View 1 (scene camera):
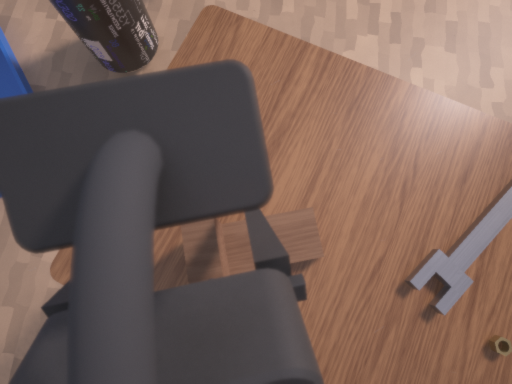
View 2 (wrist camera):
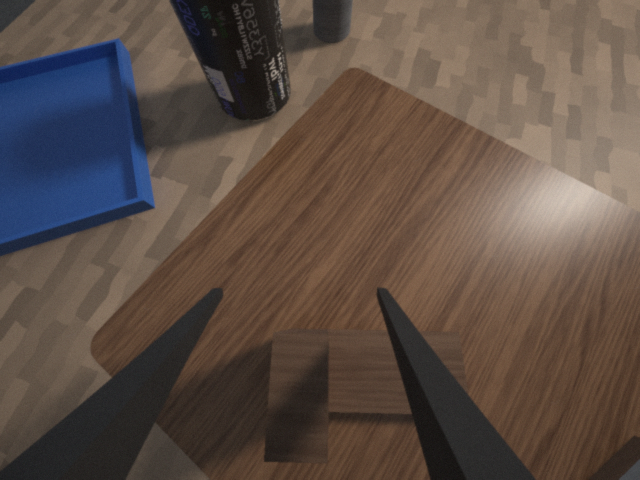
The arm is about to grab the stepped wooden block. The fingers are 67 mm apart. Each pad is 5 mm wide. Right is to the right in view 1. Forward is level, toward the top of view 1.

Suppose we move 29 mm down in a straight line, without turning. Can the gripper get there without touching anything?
Yes
